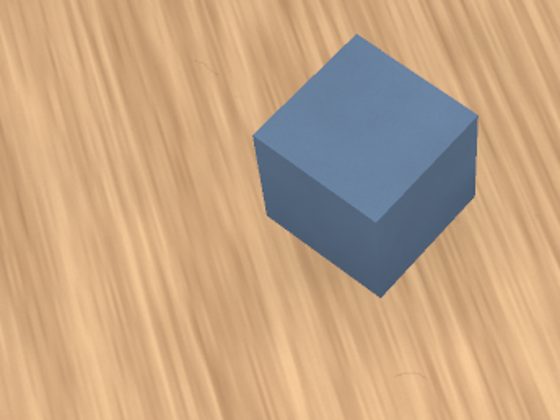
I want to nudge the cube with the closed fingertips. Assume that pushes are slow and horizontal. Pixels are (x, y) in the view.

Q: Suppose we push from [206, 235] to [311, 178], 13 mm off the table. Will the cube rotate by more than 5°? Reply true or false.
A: true
